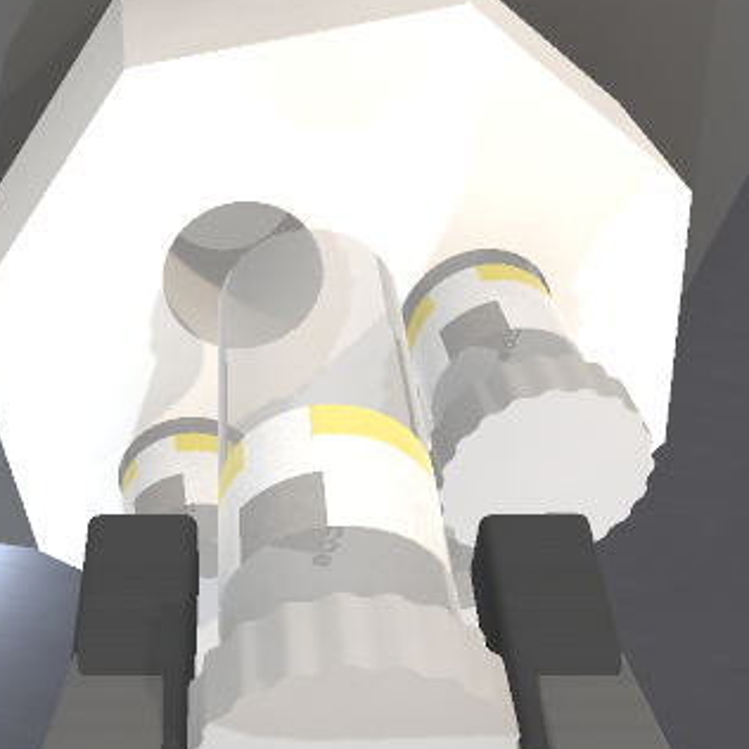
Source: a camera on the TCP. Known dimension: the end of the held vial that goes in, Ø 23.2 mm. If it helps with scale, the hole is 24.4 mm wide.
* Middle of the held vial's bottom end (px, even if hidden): (307, 307)
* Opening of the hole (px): (243, 278)
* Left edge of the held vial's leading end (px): (228, 322)
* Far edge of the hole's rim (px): (259, 346)
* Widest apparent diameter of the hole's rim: 162 px
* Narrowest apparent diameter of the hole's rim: 145 px
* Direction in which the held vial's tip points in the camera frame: [-0.01, -0.71, 0.71]
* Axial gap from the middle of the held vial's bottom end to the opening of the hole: 27.6 mm
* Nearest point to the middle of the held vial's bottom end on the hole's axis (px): (261, 378)
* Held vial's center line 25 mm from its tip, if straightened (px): (335, 418)
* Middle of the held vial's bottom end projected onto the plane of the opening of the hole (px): (282, 211)
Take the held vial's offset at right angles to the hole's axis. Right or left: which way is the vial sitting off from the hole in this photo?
right
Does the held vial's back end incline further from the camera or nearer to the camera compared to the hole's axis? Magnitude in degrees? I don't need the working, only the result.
1 degree further
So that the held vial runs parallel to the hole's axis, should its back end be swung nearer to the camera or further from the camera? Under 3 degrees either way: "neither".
neither
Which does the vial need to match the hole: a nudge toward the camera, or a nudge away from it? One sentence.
It needs a nudge away from the camera.
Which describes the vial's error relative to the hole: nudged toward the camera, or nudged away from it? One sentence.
It's nudged toward the camera.
